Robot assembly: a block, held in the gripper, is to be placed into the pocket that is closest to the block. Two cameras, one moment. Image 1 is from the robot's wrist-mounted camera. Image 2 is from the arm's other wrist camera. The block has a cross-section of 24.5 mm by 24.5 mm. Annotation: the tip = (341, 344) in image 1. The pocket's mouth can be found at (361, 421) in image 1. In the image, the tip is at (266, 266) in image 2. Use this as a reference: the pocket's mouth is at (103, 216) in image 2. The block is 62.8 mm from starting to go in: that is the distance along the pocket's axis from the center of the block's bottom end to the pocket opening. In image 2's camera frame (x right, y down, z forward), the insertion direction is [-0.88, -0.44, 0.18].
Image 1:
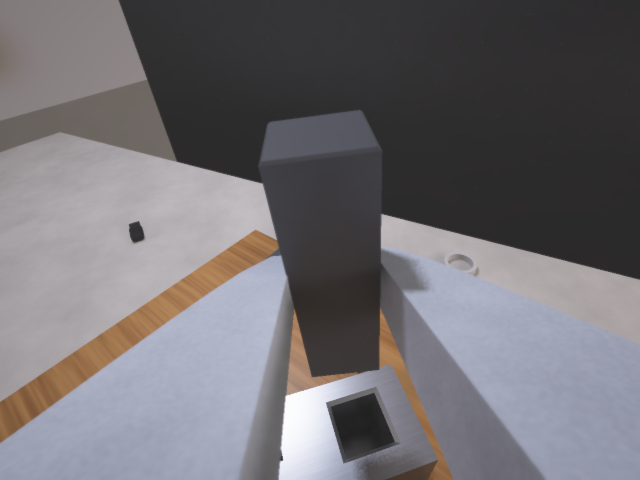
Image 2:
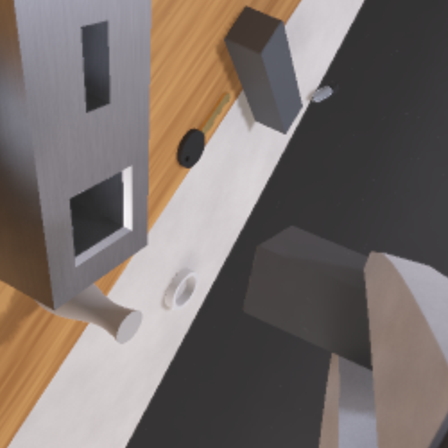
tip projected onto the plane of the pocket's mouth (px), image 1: (343, 413)
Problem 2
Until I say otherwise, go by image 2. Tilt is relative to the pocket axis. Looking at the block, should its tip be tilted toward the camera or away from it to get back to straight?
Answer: toward
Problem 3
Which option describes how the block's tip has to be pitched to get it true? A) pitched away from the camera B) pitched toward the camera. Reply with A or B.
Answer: B
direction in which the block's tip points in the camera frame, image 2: [-0.90, -0.39, 0.21]
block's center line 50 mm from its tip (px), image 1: (330, 249)
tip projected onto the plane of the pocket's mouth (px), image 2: (115, 191)
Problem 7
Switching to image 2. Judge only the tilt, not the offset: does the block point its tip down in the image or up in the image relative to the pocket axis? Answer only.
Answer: down
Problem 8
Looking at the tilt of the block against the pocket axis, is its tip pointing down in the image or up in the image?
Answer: down
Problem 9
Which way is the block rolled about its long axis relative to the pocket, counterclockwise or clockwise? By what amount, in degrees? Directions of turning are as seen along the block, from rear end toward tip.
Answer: clockwise, 13 degrees
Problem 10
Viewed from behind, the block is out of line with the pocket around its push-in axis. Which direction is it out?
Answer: Clockwise
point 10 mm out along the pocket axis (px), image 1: (362, 413)
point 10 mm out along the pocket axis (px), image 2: (126, 227)
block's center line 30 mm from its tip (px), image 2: (346, 301)
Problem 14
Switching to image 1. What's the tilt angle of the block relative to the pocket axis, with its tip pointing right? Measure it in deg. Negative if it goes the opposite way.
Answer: +3
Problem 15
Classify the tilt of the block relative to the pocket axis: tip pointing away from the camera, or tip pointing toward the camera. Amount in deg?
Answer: 0 degrees
